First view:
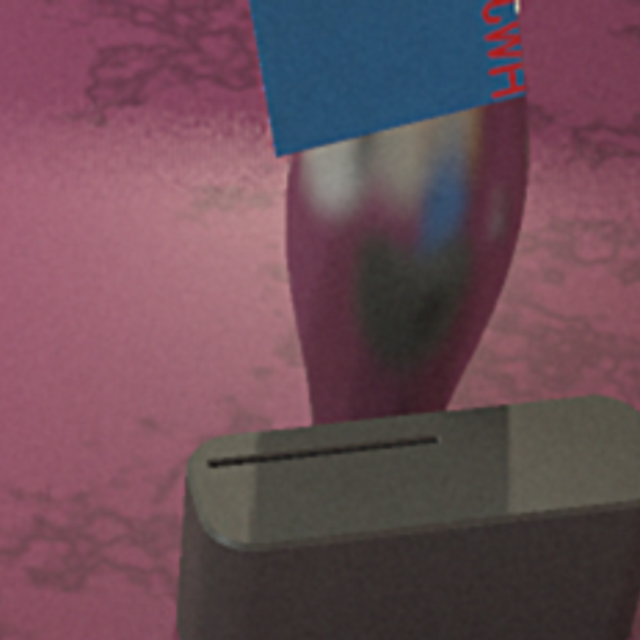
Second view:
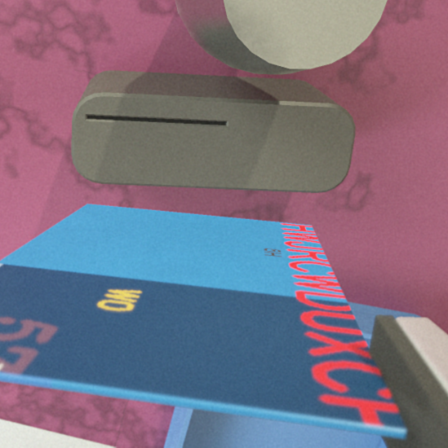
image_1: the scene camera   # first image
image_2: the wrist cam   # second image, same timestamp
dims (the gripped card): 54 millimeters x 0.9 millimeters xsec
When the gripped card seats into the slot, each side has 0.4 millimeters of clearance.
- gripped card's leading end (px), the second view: (196, 215)
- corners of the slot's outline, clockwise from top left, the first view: (212, 461), (434, 436), (436, 441), (214, 465)

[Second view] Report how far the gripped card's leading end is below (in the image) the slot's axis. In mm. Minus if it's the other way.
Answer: 0.0
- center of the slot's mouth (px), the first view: (325, 451)
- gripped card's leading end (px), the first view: (400, 126)

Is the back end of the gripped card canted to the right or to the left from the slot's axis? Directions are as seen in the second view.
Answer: left

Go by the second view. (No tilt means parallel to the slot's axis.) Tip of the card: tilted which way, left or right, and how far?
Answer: 10° to the right
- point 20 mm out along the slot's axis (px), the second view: (157, 134)
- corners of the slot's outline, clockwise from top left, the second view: (88, 115), (225, 121), (224, 125), (88, 119)
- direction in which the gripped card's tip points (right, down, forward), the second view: [0.15, -0.09, 0.98]
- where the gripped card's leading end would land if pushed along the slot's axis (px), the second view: (178, 120)

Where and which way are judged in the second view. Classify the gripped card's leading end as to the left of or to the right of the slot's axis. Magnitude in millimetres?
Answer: right, 8.2 mm

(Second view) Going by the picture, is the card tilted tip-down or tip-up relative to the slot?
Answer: tip-down

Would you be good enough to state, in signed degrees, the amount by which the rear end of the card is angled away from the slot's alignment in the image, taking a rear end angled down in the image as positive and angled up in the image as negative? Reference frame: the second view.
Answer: -12°
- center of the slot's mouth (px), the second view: (157, 120)
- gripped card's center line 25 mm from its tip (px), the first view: (385, 17)
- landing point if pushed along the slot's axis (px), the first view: (358, 445)
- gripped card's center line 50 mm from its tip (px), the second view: (166, 279)
